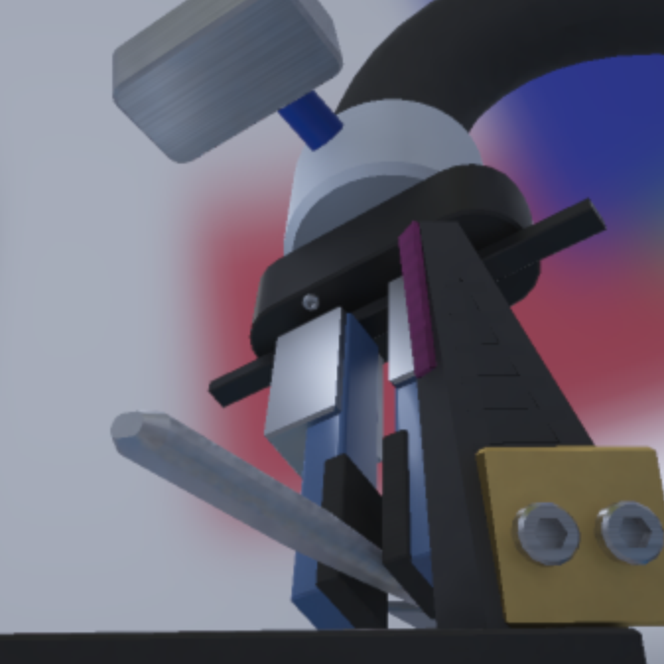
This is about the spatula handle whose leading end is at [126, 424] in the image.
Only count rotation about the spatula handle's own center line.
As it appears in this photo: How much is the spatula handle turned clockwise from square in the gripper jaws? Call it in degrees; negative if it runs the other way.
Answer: +18
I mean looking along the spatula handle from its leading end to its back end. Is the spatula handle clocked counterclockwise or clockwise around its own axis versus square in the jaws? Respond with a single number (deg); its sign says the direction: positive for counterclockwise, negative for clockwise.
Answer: -18
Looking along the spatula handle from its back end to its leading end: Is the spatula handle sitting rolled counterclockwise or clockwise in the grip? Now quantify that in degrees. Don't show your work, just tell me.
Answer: Counterclockwise, 18°
